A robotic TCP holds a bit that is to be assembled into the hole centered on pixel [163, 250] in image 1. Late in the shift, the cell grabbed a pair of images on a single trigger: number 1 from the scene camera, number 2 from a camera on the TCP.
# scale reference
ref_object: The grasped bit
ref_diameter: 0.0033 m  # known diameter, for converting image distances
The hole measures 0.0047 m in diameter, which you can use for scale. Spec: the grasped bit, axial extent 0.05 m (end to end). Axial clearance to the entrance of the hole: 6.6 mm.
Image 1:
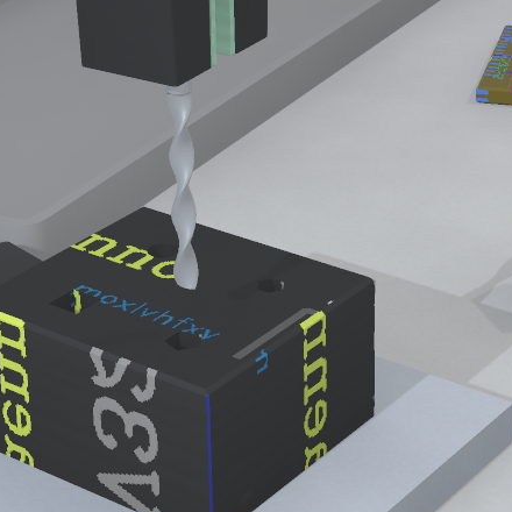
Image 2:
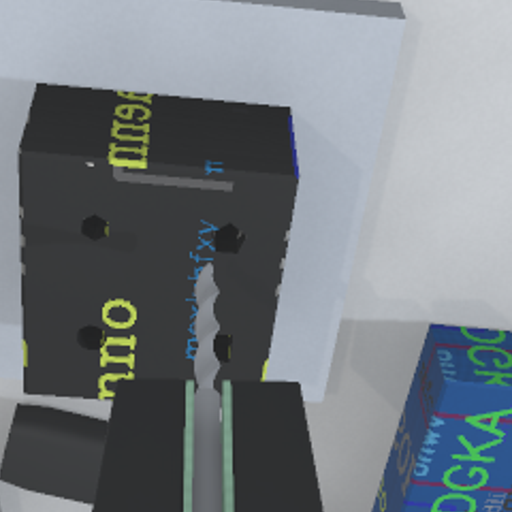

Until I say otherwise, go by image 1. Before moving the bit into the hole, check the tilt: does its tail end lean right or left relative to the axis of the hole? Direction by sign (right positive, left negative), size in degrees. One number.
0
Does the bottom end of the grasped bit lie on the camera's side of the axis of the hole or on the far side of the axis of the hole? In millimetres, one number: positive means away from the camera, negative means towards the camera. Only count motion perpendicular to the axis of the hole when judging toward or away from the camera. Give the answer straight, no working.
-23.9
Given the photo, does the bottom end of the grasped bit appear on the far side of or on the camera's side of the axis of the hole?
Camera's side
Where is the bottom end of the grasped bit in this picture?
(186, 285)
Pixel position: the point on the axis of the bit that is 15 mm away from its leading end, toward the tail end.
(182, 182)
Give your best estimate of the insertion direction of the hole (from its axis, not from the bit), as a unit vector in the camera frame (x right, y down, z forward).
[0.02, 0.93, 0.36]
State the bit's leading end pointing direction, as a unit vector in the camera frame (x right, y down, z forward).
[0.02, 0.93, 0.36]
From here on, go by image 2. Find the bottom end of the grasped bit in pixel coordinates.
(207, 272)
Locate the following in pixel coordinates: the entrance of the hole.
(91, 338)
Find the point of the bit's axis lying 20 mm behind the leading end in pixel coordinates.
(207, 359)
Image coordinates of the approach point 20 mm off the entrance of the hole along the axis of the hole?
(80, 421)
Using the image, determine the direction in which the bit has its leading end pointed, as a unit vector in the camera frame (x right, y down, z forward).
[0.00, -0.68, 0.73]
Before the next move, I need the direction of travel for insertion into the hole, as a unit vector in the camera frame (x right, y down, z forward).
[0.00, -0.68, 0.73]
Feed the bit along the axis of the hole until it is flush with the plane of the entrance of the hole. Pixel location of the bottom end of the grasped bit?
(207, 248)
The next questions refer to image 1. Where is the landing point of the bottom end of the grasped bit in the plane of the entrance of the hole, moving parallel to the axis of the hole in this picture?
(187, 328)
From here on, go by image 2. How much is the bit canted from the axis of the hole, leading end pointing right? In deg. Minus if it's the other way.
0
